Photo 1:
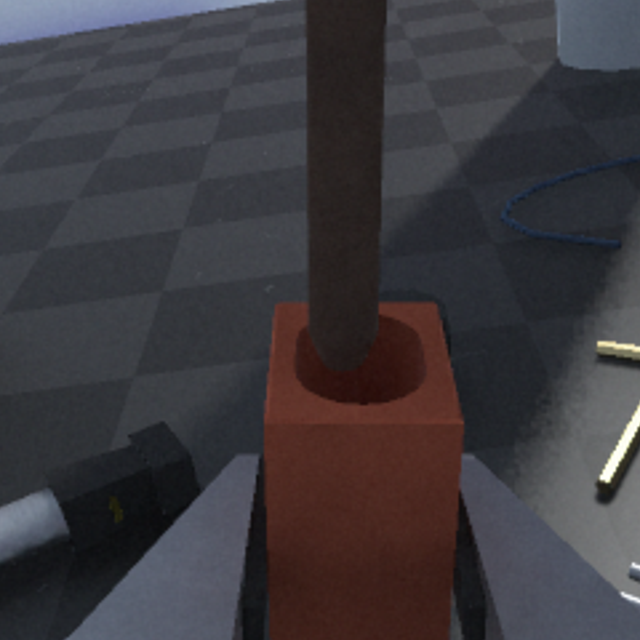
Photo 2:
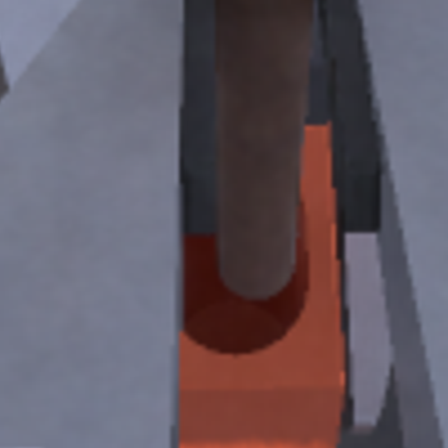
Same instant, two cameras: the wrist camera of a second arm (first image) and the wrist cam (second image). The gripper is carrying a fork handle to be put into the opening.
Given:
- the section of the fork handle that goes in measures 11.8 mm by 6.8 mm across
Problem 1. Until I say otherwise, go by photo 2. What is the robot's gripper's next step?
It's lined up and straight, so guide it straight in.
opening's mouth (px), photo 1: [359, 354]
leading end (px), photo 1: [342, 352]
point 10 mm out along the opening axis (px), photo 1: [361, 265]
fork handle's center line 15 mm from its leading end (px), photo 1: [343, 215]
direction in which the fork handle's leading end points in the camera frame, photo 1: [0.00, 0.91, 0.41]
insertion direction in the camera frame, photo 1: [0.00, 0.91, 0.41]
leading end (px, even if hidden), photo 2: [254, 248]
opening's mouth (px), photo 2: [234, 247]
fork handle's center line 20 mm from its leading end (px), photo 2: [257, 143]
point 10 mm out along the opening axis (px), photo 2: [235, 197]
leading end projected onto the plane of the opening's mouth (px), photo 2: [254, 248]
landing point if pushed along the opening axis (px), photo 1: [342, 354]

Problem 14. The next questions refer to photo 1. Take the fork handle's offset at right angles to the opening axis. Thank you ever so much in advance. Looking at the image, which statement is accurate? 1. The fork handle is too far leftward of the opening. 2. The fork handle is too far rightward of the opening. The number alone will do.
1

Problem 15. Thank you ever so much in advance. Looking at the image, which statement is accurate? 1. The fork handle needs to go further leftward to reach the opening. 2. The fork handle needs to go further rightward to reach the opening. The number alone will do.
2

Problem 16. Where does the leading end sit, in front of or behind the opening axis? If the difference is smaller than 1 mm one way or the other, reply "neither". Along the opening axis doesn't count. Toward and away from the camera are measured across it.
neither
